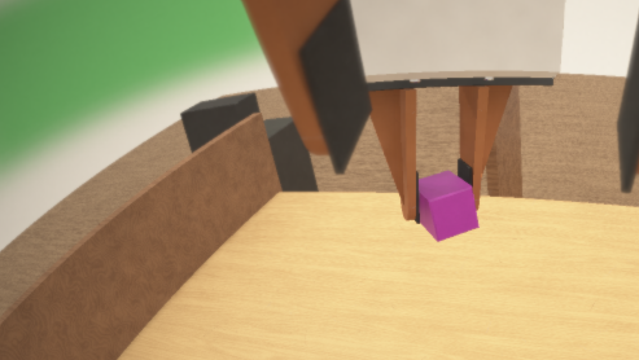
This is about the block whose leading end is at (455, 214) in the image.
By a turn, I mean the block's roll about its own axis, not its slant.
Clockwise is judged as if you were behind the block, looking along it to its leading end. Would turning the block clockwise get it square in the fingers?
No
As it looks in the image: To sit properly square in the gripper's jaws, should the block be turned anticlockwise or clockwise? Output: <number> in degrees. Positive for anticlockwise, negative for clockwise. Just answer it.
-11
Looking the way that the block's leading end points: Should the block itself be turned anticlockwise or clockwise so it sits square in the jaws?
Anticlockwise
